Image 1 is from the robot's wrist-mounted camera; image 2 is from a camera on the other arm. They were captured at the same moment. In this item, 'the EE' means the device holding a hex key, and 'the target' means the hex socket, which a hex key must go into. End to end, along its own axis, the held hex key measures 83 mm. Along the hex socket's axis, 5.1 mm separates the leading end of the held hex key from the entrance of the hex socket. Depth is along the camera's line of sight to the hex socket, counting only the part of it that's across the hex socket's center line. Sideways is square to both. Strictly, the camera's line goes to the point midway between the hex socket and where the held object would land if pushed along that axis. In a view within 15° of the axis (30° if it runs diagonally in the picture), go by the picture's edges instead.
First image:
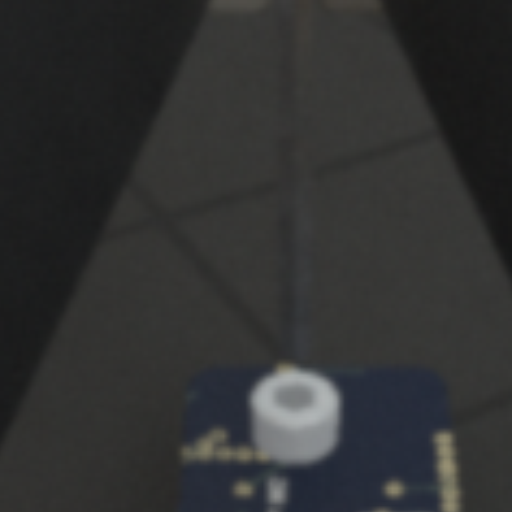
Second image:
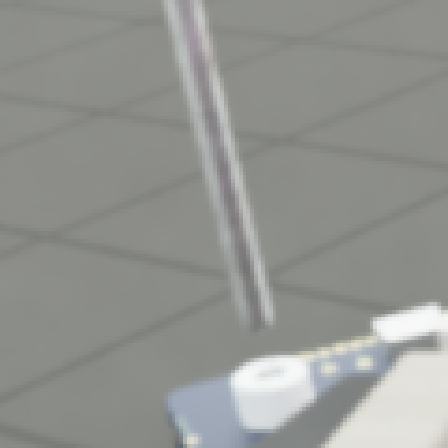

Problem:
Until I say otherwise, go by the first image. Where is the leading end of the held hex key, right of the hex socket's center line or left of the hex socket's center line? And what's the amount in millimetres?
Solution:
0 mm

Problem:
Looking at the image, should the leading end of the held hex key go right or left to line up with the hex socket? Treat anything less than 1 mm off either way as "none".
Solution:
none

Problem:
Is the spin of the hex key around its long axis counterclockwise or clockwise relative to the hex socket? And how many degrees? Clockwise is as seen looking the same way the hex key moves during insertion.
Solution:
Hard to tell from this view: probably between 12 degrees clockwise and 17 degrees counterclockwise. A closer look or another angle would help.
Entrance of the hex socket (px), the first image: (295, 395)
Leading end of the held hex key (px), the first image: (295, 352)
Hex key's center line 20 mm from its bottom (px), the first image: (295, 164)
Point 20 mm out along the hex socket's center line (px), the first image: (295, 215)
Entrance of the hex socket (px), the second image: (269, 372)
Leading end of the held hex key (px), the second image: (258, 326)
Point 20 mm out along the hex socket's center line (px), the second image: (226, 188)
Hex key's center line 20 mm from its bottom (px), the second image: (214, 138)
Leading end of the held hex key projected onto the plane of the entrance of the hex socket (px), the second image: (269, 372)
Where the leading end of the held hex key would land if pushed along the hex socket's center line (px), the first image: (295, 395)

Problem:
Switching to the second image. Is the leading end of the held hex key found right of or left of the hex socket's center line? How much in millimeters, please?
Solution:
0 mm
